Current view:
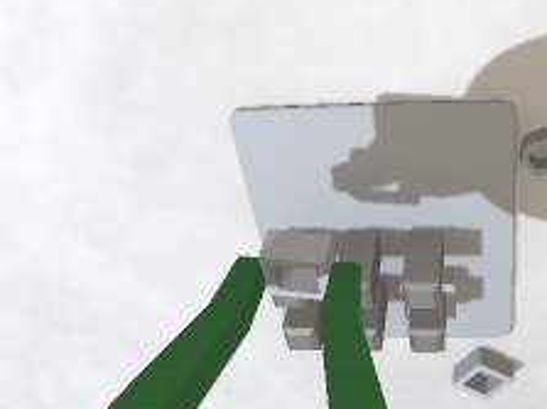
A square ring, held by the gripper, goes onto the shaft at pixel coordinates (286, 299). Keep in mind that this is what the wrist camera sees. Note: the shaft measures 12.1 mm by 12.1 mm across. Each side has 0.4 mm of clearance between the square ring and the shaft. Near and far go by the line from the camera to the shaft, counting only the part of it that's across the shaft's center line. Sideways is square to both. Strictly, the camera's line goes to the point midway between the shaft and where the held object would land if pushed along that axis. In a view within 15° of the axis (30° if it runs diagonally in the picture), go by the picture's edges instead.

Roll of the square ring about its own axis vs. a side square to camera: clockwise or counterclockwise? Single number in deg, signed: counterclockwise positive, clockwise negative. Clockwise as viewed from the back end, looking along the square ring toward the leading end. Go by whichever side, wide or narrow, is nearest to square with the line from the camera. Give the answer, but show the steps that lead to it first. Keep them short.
Across its leading end, its midline runs from (271, 248) to (335, 253)
Square to the camera, that would run from (271, 242) to (335, 259)
So it's rolled about 16° counterclockwise
Answer: 16
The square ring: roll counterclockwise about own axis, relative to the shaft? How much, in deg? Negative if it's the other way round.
-5
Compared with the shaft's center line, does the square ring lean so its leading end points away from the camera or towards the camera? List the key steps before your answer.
If it were straight, the square ring would be seen about 44° from end-on
It's seen about 56° from end-on
Its back end leans 56 - 44 = 12° away from the camera, so its leading end points towards the camera
Answer: Towards
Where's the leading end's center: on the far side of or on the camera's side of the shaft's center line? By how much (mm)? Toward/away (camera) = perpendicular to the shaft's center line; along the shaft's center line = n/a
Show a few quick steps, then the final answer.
Leading end at (303, 251), shaft at (286, 299)
Gap along the axis ≈ 9.5 mm
Pushed straight on, it lands at (309, 229)
Its miss has a component of 72.9 px towards the camera
Scale that way ≈ 2.2 px/mm
Offset = 72.9 / 2.2 = 33.1 mm
Answer: Camera's side, 33.1 mm
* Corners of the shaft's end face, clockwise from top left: (272, 290), (296, 291), (300, 308), (278, 307)
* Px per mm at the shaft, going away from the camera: 2.0
